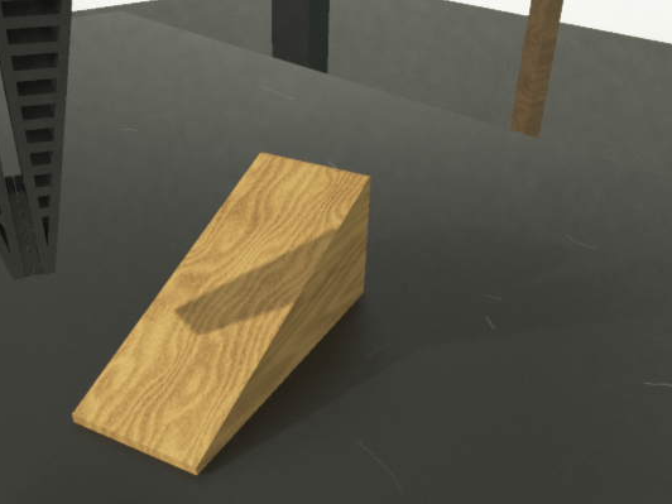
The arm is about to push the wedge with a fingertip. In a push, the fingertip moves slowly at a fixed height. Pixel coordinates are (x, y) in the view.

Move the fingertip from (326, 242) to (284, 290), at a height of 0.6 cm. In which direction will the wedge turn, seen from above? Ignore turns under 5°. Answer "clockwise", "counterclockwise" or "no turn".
no turn
